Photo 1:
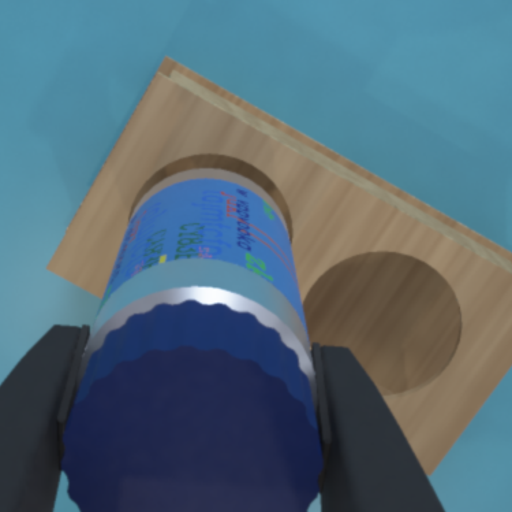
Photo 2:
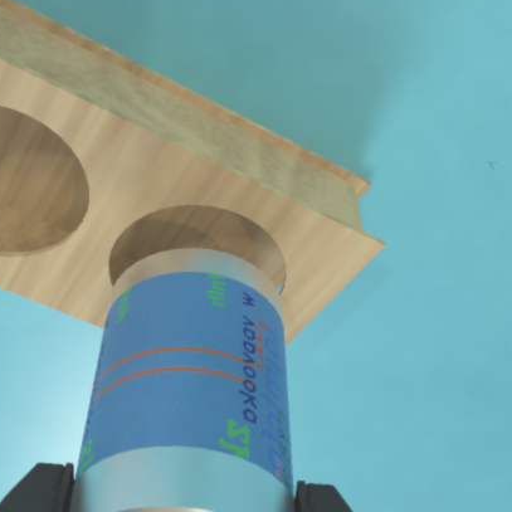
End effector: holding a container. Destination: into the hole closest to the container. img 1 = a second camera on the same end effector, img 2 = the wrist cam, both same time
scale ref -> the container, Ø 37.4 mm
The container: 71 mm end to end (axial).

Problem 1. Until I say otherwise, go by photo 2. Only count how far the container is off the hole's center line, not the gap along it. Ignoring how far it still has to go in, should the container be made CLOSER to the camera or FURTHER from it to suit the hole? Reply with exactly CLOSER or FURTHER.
CLOSER

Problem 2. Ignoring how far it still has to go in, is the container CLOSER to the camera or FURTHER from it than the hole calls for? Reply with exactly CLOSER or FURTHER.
FURTHER
